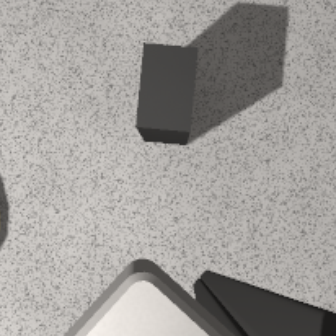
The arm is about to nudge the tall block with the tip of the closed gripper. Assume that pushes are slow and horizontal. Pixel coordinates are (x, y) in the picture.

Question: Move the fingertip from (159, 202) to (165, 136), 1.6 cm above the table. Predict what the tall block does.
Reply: It slides along with almost no turn.
